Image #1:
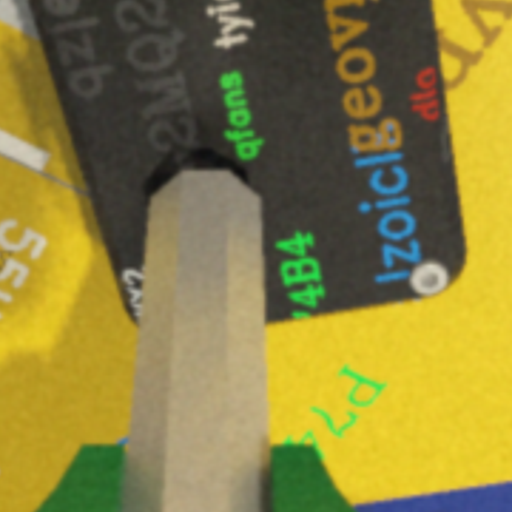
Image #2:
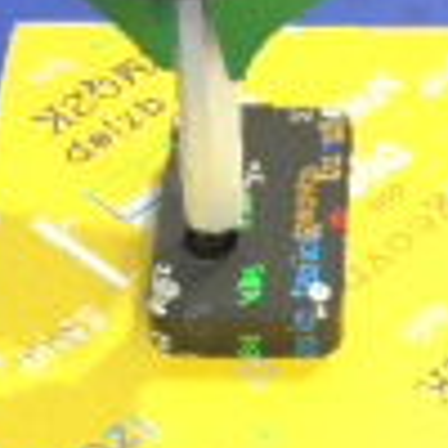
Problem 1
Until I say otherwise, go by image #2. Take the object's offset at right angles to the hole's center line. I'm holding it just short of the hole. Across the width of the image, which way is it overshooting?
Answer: To the right.
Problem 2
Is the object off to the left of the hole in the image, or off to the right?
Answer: It's off to the right.
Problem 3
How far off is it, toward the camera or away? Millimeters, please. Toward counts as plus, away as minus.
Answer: -1 mm
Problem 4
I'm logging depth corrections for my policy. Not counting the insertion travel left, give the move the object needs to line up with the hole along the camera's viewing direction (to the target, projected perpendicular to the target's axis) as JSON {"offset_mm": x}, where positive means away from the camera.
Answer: {"offset_mm": -1}
